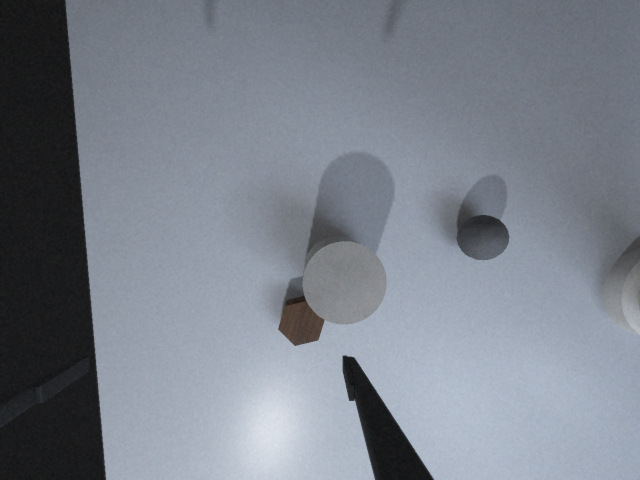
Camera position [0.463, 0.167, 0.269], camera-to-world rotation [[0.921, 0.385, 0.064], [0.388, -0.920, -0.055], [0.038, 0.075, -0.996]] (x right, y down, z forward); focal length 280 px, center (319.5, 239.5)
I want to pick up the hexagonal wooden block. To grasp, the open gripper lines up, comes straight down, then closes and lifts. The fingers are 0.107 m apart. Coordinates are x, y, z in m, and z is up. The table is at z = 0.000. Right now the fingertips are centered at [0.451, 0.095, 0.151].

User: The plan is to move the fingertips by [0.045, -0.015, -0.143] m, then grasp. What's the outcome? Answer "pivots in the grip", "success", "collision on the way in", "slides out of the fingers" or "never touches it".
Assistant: success

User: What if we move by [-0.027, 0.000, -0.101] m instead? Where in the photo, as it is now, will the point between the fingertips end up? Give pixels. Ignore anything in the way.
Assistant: [227, 284]

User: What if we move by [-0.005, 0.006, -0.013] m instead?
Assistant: [221, 331]
